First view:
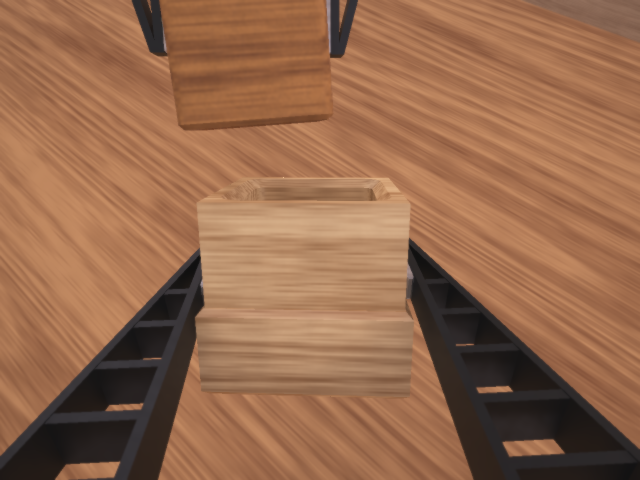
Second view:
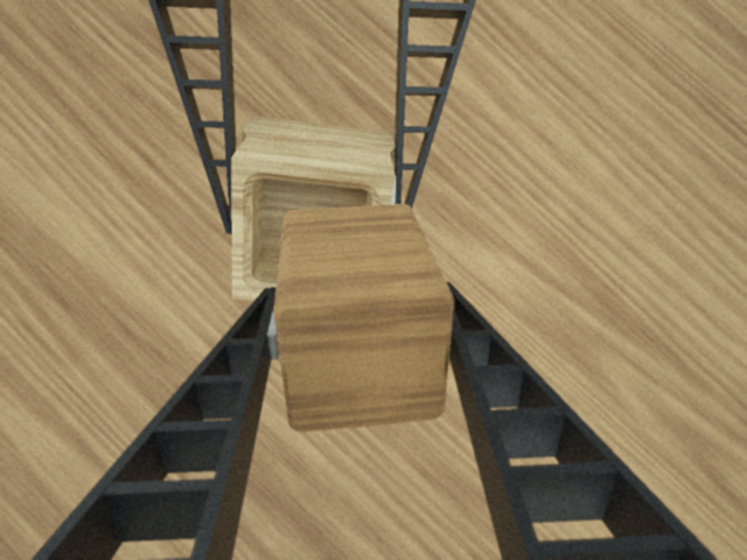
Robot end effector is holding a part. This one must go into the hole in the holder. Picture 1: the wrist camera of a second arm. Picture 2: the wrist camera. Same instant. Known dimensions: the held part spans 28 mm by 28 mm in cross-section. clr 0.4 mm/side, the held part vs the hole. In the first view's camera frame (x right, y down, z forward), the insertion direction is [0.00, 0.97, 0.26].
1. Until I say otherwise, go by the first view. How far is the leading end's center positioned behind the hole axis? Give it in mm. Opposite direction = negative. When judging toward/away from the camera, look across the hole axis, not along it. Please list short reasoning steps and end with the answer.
The first view: leading end at [260, 125], hole at [310, 187]
The second view: leading end at [350, 262], hole at [309, 241]
Let g be the gap along the axis, d the offset away from the first view's camera, and s the offset to the right in the first view
s ≈ -10.2 mm
In the first view it looks 12.9 mm out along the axis: 0.99 g + 0.14 d + 0.01 s = 12.9
In the second view it looks 3.3 mm out along the axis: 0.43 g + 0.88 d + 0.18 s = 3.3
Solving: g = 13.2 mm, d = -0.6 mm
Answer: -0.6

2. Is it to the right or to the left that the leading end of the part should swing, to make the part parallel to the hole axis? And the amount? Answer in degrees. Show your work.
Leading end at [260, 125]
20 mm back along its center line: [249, 20]
If it were straight, that would be at [256, 19]
The difference has a component of 7.4 px to the left
At about 5.15 px/mm, that's 7.4 / 5.15 = 1.4 mm
Its back end leans asin(1.4 / 20) = 4° that way, so its leading end points to the right
Answer: 4° left

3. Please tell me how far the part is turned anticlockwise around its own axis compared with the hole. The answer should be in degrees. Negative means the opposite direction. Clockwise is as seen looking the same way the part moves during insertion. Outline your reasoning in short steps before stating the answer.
Across its leading end, its midline runs from [196, 130] to [322, 120]
Matched to the hole, that would run from [198, 130] to [323, 120]
So it's rolled about 8° anticlockwise
Answer: 8
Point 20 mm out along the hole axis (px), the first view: [309, 91]
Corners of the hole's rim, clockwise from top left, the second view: [251, 179], [373, 192], [359, 295], [250, 285]
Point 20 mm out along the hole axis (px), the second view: [303, 281]
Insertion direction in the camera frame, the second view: [-0.04, -0.50, 0.87]
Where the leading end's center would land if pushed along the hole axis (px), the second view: [350, 238]
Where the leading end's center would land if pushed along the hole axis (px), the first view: [262, 188]
